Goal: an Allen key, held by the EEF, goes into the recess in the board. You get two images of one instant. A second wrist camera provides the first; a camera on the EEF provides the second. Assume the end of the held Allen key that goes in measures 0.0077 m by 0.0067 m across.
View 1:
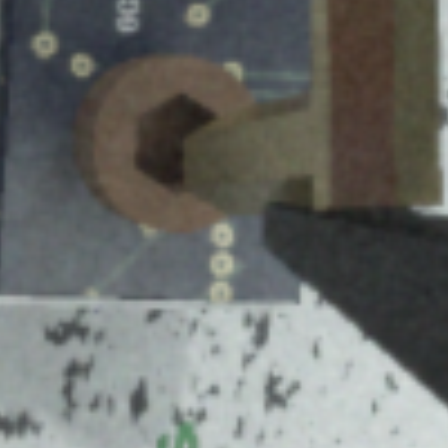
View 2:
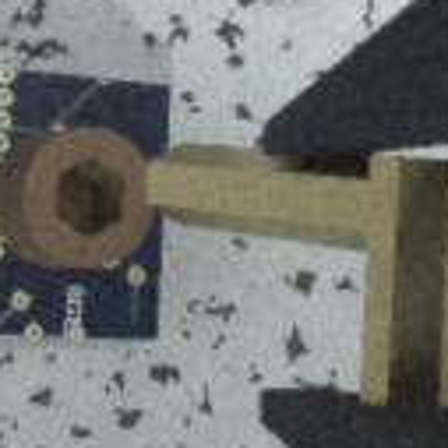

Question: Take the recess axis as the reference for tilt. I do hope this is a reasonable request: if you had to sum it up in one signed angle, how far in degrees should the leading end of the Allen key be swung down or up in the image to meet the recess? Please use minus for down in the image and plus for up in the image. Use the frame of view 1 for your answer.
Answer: +4°
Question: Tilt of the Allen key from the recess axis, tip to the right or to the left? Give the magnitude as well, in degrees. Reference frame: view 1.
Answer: 1 deg right
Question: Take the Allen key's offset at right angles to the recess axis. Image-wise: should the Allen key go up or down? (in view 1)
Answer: Up
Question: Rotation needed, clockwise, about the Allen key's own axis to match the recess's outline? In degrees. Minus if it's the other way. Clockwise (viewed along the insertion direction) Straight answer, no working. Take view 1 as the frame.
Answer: 2
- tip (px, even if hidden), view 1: [227, 164]
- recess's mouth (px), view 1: [180, 144]
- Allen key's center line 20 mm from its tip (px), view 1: [289, 154]
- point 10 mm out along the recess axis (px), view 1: [206, 148]
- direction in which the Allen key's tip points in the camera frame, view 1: [-0.24, 0.15, 0.96]
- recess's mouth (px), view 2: [90, 196]
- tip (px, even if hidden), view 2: [176, 183]
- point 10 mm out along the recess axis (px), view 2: [129, 194]
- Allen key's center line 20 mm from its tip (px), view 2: [280, 194]
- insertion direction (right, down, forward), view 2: [-0.48, 0.06, 0.88]
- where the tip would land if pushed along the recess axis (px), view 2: [95, 189]
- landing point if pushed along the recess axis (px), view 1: [173, 153]
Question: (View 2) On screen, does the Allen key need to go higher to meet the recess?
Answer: No
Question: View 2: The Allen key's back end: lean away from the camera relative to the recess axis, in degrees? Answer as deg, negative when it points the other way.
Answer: 1
